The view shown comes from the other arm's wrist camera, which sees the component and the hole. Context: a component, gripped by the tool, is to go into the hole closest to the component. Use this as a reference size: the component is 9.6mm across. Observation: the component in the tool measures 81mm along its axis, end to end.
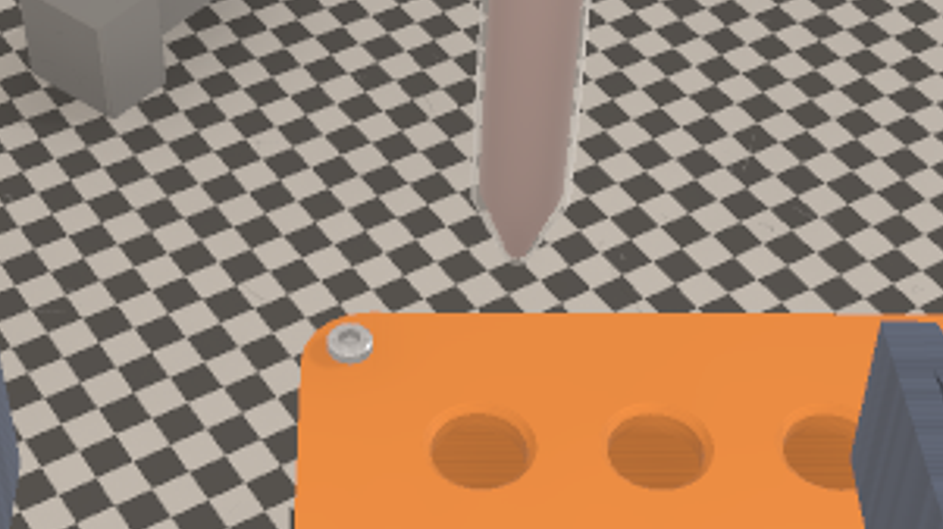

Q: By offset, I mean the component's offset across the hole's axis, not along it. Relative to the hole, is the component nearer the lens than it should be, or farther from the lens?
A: Farther

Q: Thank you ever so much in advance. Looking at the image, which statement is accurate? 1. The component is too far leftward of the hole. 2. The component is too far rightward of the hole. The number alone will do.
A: 2

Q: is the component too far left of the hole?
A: no
